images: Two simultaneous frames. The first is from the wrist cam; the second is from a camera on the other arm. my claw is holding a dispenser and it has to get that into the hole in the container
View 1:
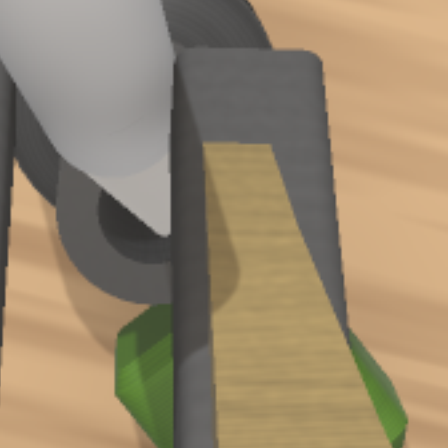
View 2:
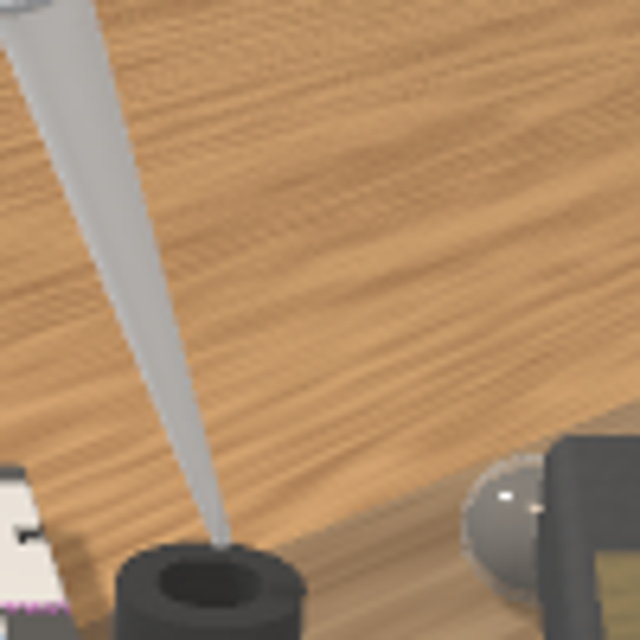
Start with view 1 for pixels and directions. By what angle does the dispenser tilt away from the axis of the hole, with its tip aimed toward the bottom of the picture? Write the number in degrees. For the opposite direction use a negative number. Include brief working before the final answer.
Tip at x=164, y=225
50 mm back along its center line: x=111, y=102
If it were straight, that would be at x=187, y=415
The difference has a component of 299.1 px toward the top of the picture
At about 16.64 px/mm, that's 299.1 / 16.64 = 18.0 mm
Its rear end leans asin(18.0 / 50) = 21° that way, so its tip points toward the bottom of the picture
So: +21
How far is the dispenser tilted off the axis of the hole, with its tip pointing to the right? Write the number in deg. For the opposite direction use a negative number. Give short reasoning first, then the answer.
Tip at x=164, y=225
50 mm back along its center line: x=111, y=102
If it were straight, that would be at x=187, y=415
The difference has a component of 76.3 px to the left
At about 17.02 px/mm, that's 76.3 / 17.02 = 4.5 mm
Its rear end leans asin(4.5 / 50) = 5° that way, so its tip points to the right
So: +5
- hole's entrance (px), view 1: x=152, y=210
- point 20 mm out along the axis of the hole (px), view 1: x=158, y=268
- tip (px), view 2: x=223, y=543
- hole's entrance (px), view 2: x=210, y=583
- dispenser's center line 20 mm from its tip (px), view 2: x=149, y=323
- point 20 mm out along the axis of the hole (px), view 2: x=224, y=363
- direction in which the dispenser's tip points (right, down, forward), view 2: [0.31, 0.91, 0.27]
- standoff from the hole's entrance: 3.5 mm
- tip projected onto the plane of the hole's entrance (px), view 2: x=220, y=581
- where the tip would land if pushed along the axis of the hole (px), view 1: x=162, y=216
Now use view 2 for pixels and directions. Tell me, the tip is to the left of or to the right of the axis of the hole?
right
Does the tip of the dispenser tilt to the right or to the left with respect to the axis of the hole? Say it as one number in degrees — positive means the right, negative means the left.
+21
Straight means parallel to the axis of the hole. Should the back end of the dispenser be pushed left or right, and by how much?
Right, 21°
